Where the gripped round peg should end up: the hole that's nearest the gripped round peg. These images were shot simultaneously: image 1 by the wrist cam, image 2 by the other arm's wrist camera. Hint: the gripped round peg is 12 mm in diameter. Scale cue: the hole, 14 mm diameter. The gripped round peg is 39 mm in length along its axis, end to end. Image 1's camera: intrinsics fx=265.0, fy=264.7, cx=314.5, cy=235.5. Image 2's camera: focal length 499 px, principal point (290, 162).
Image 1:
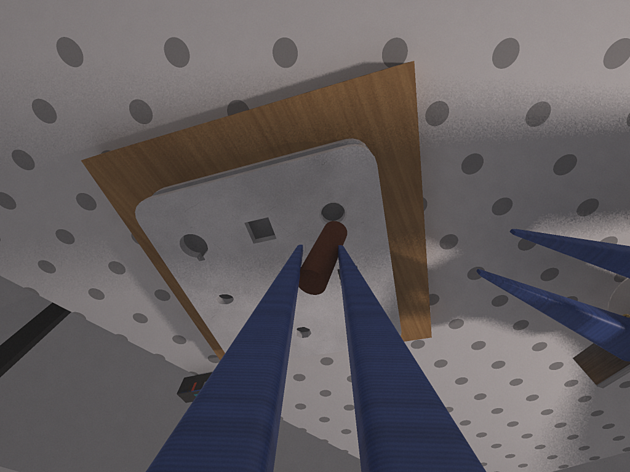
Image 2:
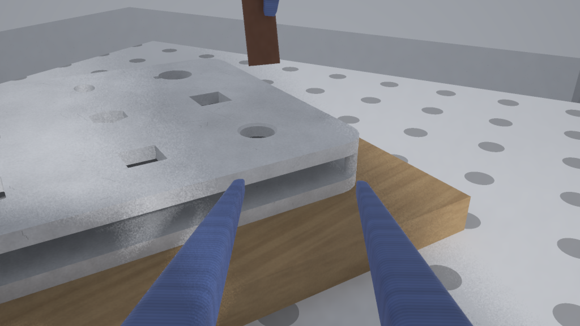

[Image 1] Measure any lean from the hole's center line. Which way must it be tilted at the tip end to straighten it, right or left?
left

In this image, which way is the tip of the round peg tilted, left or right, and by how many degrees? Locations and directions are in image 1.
Right, 16.3 degrees

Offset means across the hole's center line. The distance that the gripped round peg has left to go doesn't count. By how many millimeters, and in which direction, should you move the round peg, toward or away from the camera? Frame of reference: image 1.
3.2 mm away from the camera
